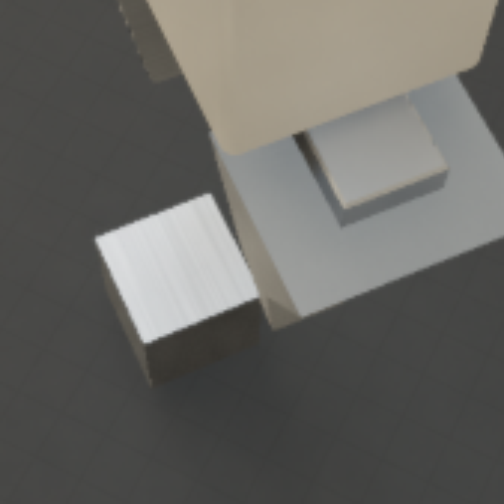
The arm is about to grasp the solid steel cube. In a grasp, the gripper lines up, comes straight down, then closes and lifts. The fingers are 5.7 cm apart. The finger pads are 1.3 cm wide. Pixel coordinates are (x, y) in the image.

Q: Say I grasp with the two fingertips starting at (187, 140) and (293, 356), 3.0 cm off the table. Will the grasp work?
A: No
